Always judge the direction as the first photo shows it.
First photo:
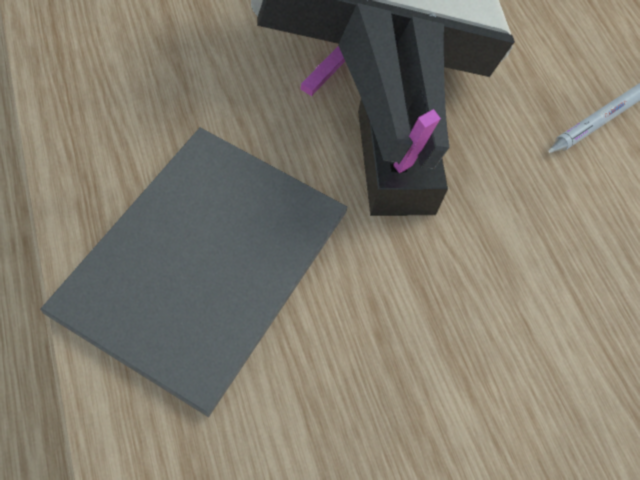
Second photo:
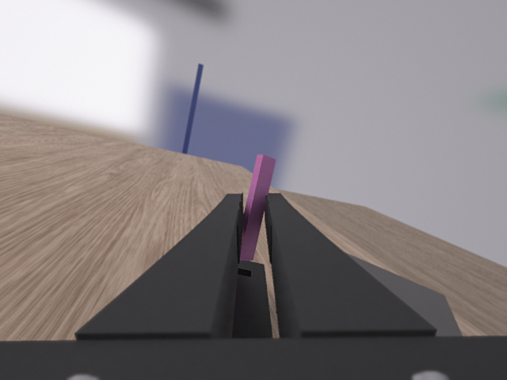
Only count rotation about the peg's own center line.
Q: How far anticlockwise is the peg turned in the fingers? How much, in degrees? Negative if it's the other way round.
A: 34.2
